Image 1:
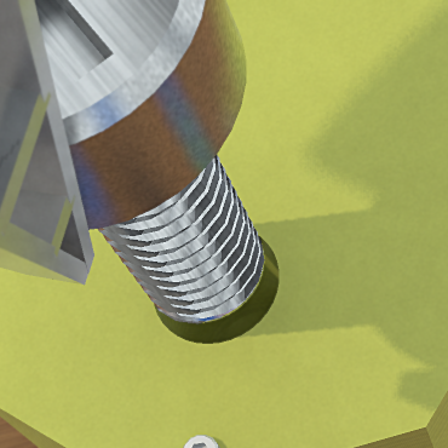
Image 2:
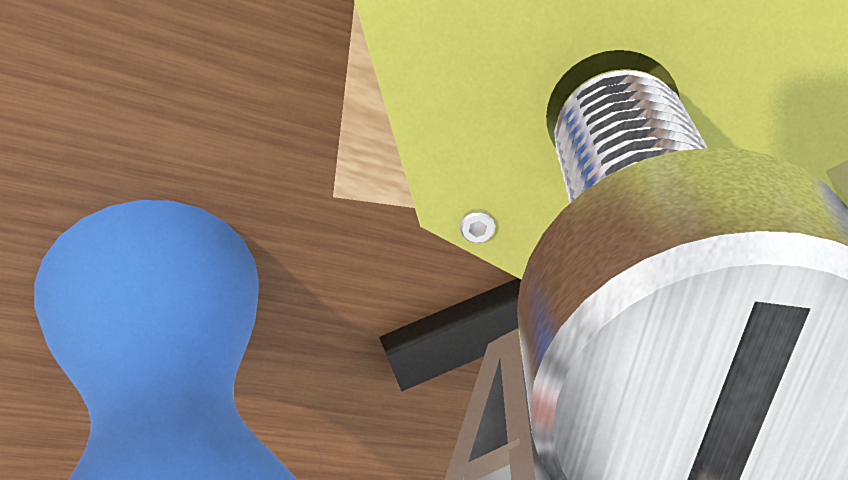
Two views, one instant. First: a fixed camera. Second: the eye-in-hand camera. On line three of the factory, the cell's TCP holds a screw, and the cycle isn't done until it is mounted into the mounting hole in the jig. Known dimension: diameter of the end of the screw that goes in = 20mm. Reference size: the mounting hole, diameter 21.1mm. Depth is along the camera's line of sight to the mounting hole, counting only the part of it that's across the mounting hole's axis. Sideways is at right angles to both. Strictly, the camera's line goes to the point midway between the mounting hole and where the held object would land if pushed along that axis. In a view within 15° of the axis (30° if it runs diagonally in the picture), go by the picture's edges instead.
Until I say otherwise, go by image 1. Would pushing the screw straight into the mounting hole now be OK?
Yes. It's lined up and straight, so guide it straight in.
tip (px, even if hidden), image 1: [205, 267]
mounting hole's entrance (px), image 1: [215, 283]
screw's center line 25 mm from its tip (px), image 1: [155, 188]
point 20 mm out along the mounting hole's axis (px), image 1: [178, 224]
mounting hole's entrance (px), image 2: [613, 114]
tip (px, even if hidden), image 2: [618, 128]
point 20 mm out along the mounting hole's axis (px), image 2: [635, 169]
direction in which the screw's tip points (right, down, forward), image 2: [0.01, -0.50, 0.87]
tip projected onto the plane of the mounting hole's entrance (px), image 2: [612, 113]
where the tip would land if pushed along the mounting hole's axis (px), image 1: [214, 283]
